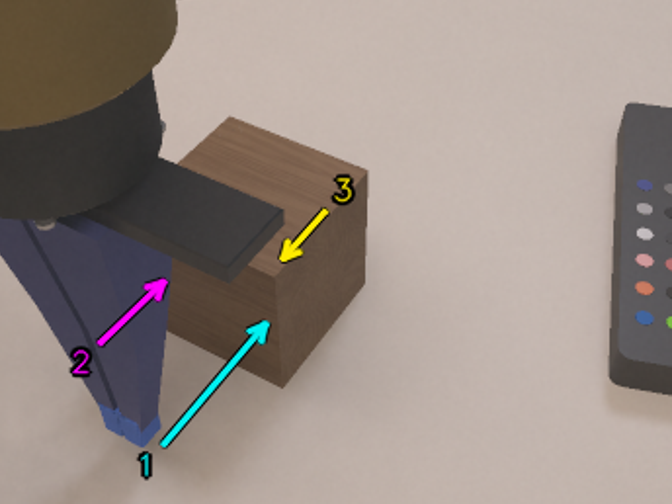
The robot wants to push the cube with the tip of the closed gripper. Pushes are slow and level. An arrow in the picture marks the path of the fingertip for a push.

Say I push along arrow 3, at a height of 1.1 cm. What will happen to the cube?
It slides along with almost no turn.
